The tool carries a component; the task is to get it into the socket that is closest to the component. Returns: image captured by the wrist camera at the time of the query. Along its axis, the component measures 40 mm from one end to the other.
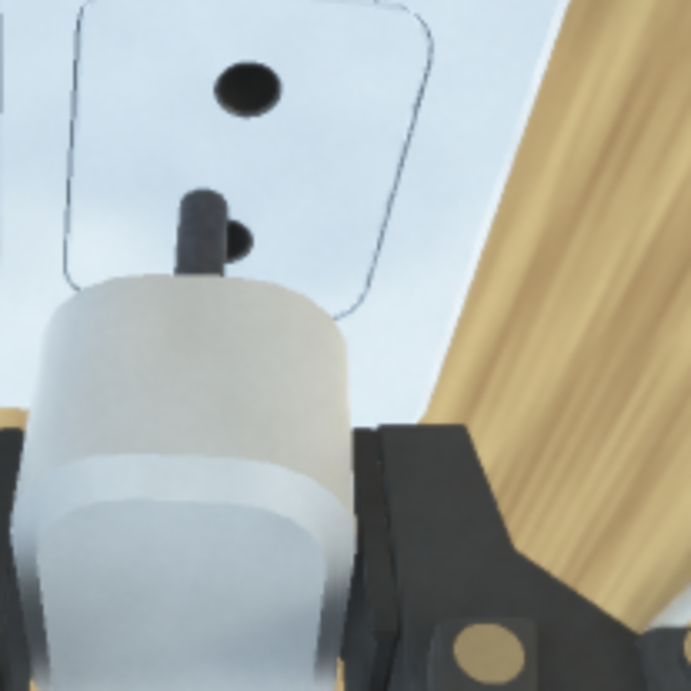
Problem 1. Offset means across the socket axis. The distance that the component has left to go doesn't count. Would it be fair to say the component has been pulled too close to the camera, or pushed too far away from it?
pushed

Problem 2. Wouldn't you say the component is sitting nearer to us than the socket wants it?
No

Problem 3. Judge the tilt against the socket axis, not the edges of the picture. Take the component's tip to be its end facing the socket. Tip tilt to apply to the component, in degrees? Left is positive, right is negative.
+2°

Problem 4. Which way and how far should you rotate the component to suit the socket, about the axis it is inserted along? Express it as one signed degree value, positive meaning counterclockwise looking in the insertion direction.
-6°

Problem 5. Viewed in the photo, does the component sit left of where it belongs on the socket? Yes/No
Yes

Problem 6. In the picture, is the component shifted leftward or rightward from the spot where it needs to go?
It's shifted leftward.

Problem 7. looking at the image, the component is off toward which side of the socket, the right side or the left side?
the left side
